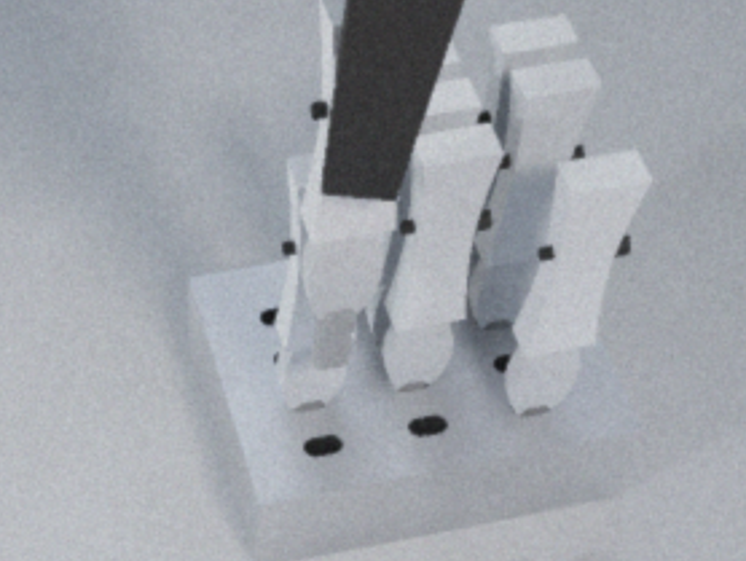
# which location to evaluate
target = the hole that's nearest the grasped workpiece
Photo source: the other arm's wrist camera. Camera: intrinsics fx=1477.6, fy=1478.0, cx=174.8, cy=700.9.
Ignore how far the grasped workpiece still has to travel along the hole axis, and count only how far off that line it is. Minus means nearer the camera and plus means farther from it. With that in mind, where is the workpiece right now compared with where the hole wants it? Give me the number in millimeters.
-2.6 mm
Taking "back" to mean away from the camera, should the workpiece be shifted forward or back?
back
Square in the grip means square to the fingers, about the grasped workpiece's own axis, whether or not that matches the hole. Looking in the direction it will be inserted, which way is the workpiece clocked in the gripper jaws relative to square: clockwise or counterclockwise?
Counterclockwise
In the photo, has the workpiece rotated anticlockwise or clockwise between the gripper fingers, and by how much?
It has rotated 18.5° anticlockwise between the fingers.
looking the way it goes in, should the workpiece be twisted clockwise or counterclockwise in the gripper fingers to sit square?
clockwise
